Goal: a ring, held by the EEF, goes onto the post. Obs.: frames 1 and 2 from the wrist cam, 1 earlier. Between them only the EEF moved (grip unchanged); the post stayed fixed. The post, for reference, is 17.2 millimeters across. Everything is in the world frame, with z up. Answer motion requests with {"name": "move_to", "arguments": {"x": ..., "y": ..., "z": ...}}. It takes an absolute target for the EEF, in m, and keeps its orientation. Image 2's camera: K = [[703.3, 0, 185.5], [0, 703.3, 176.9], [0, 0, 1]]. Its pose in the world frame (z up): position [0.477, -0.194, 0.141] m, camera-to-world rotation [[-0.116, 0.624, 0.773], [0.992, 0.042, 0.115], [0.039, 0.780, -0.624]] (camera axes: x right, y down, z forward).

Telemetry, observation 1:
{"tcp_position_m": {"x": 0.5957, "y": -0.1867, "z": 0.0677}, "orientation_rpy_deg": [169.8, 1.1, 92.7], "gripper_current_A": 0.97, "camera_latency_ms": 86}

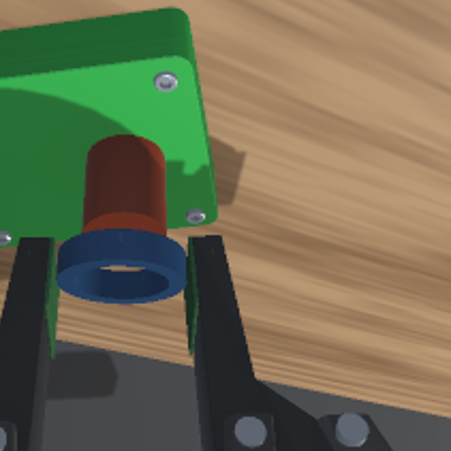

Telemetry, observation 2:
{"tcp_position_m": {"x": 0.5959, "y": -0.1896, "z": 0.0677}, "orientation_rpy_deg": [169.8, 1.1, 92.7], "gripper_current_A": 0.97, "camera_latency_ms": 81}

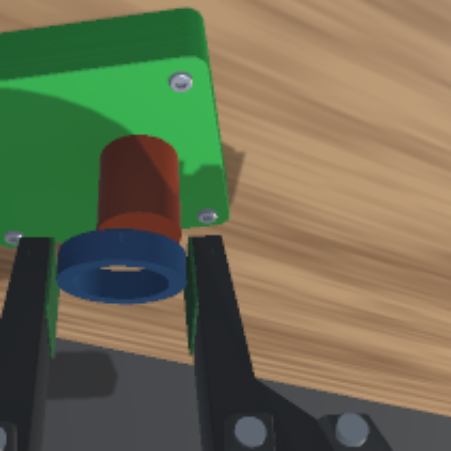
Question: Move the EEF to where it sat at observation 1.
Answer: {"name": "move_to", "arguments": {"x": 0.5957, "y": -0.1867, "z": 0.0677}}
